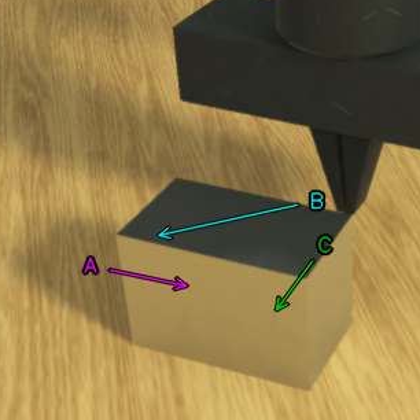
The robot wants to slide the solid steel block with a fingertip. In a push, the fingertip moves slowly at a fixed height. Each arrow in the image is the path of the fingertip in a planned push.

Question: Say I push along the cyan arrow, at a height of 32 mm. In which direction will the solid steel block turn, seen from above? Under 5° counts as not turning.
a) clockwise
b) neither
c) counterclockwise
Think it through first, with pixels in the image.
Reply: The push goes from (297, 204) to (159, 235).
In the image, it goes mostly left.
The center of mass is at (240, 281). Projected to the push's height, it's at (239, 269).
The push's line passes above the center of mass.
Pushing left, above the center of mass, turns it counterclockwise.
Answer: c
